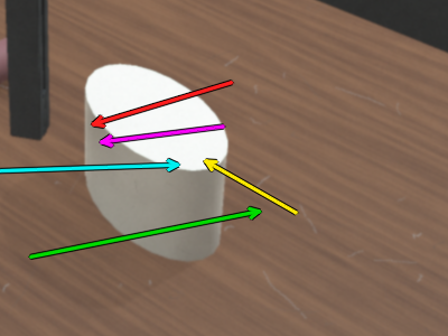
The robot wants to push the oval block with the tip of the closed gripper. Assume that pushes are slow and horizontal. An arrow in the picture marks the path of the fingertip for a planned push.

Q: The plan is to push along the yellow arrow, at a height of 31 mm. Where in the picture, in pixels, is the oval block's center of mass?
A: [152, 158]

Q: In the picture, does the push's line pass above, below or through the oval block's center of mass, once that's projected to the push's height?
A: Through it

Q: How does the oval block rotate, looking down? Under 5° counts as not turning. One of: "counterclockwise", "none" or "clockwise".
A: none
